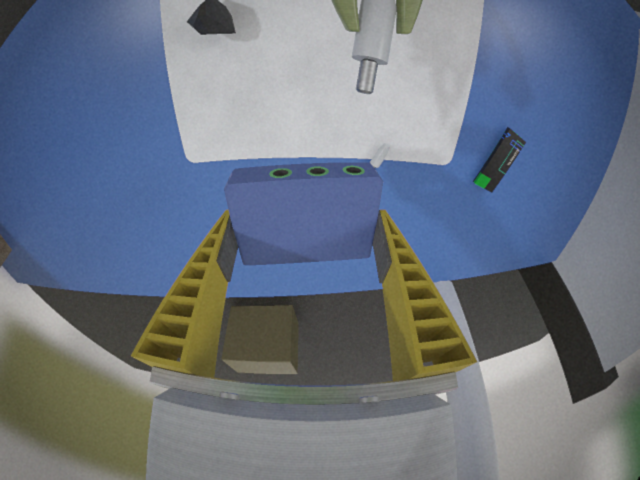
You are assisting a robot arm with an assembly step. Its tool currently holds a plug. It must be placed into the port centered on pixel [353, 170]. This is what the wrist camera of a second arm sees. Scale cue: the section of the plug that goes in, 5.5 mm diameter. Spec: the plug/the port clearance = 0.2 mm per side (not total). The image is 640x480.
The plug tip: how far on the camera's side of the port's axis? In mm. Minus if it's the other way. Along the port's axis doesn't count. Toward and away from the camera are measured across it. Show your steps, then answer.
Leading end at (363, 93), port at (353, 170)
Gap along the axis ≈ 29.7 mm
Pushed straight in, it lands at (357, 177)
Its miss has a component of 7.2 px nearer to the camera
Scale that way ≈ 1.16 px/mm
Offset = 7.2 / 1.16 = 6.2 mm
=> +6.2
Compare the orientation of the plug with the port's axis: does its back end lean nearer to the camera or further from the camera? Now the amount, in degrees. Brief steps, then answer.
If it were straight, the plug would be seen about 83° from end-on
It's seen about 95° from end-on
Its back end leans 95 - 83 = 12° further from the camera, so its leading end points nearer to the camera
=> 12° further
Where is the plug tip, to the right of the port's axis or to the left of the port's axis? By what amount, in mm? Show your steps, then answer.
Leading end at (363, 93), port at (353, 170)
Gap along the axis ≈ 29.7 mm
Pushed straight in, it lands at (357, 177)
Its miss has a component of 4.5 px to the right
Scale that way ≈ 2.75 px/mm
Offset = 4.5 / 2.75 = 1.6 mm
=> 1.6 mm right
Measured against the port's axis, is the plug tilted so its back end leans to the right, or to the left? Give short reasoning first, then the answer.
Leading end at (363, 93)
30 mm back along its center line: (378, 7)
If it were straight, that would be at (367, 0)
The difference has a component of 11.9 px to the right
At about 3.41 px/mm, that's 11.9 / 3.41 = 3.5 mm
Its back end leans asin(3.5 / 30) = 7° that way, so its leading end points to the left
=> Right
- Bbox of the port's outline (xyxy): [345, 167, 361, 173]
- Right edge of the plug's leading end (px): (370, 94)
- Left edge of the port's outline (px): (345, 169)
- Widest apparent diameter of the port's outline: 16 px
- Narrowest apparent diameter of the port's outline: 6 px
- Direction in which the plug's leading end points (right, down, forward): [-0.14, 0.86, 0.49]
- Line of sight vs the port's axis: 66°
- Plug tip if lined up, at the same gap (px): (358, 90)
